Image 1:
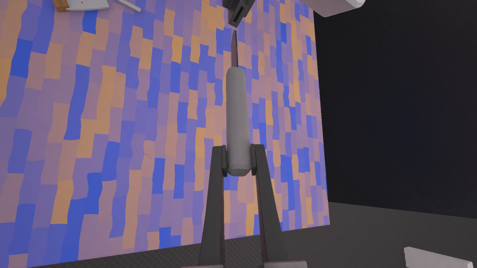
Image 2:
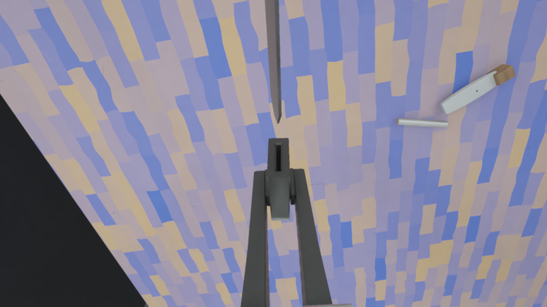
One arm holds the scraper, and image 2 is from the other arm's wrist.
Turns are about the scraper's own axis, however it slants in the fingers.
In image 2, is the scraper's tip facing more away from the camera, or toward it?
Away

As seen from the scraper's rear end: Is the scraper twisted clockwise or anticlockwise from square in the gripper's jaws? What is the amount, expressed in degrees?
17° clockwise

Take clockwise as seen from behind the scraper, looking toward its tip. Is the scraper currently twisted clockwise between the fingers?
Yes

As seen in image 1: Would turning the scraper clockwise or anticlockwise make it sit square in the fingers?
Anticlockwise

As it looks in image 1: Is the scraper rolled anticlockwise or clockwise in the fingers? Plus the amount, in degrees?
17° clockwise
